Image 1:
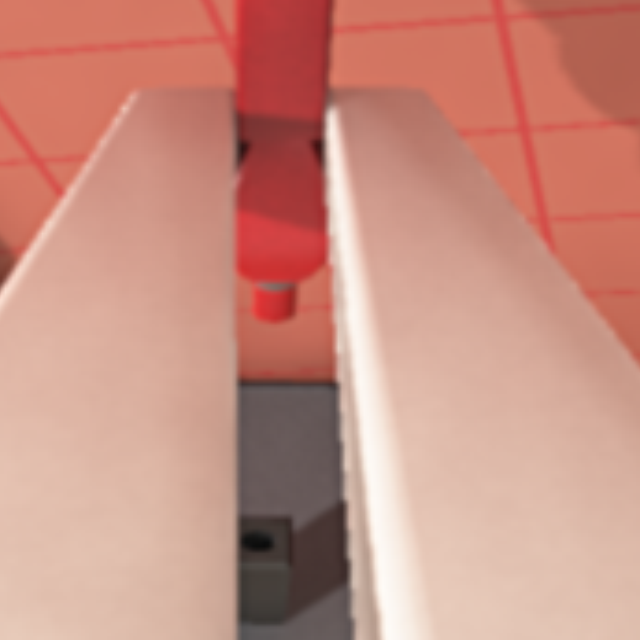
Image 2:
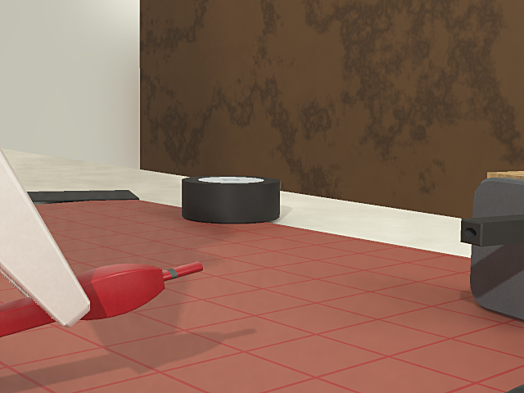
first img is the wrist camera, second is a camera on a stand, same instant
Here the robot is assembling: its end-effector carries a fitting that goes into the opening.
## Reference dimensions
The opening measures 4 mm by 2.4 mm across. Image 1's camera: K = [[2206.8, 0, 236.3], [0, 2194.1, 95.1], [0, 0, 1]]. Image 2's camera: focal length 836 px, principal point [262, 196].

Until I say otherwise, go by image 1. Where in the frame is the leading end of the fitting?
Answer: [274, 313]

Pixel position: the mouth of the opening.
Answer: [258, 541]

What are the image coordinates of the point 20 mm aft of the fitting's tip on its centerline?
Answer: [278, 181]

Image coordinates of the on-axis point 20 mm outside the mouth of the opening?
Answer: [262, 494]

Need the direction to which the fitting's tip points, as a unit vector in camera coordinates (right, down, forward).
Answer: [0.00, 0.56, 0.83]

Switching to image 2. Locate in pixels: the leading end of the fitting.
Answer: [199, 266]

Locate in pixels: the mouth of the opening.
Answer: [470, 232]

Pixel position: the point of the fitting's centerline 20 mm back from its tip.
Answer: [101, 293]

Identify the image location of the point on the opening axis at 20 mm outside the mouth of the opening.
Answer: [402, 238]

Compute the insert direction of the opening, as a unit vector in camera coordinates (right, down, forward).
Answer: [0.87, -0.04, 0.49]

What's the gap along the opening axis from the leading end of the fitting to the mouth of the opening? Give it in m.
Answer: 0.0698 m

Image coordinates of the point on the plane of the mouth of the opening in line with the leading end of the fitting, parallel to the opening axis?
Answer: [470, 241]

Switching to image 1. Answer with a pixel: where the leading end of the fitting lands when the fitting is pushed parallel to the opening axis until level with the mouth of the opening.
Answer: [258, 522]

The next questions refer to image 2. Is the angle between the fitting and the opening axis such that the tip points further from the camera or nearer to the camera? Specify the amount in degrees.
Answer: nearer, 1 degree

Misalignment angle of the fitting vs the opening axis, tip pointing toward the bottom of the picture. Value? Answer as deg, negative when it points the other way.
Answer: -9

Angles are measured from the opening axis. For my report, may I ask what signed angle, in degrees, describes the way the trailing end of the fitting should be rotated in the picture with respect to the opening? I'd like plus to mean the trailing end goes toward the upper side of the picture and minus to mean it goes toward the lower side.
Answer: +9°

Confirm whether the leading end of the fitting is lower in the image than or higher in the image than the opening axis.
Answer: lower

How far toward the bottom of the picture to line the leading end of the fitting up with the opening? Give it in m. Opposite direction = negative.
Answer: -0.0021

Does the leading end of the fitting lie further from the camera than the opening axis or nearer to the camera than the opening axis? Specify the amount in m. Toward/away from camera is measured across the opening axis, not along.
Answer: further, 0.0004 m

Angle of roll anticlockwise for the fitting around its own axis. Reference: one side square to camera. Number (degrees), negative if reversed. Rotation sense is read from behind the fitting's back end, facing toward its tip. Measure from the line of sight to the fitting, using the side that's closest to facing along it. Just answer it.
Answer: -15

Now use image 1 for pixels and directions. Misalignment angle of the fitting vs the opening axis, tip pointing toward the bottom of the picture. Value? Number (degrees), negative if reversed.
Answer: 9

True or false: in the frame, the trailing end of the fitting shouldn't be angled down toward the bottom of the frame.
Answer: False
